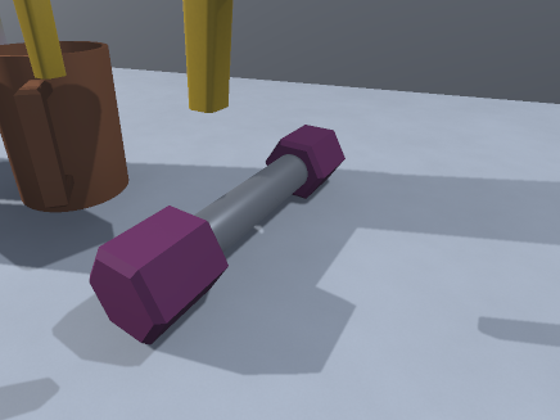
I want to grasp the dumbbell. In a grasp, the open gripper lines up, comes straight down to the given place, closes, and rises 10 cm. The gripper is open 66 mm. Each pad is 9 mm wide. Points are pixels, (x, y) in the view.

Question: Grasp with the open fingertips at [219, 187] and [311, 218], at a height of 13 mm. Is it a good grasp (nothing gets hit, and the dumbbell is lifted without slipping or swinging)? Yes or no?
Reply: Yes
